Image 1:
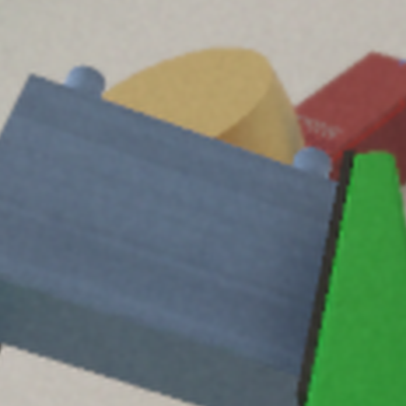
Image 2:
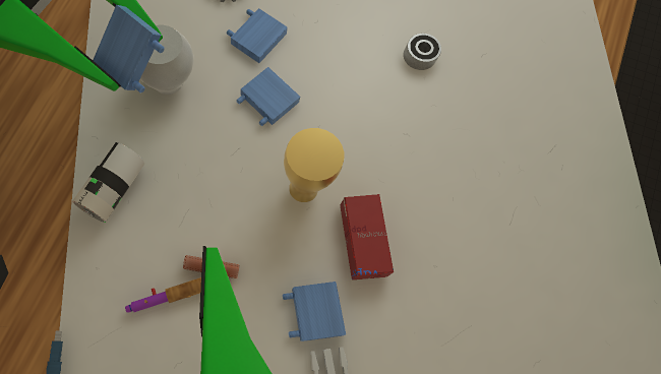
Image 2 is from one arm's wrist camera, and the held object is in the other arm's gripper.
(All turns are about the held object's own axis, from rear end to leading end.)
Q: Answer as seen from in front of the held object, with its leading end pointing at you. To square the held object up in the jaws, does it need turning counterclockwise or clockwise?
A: clockwise
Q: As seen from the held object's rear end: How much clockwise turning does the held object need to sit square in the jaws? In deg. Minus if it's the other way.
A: -27.9
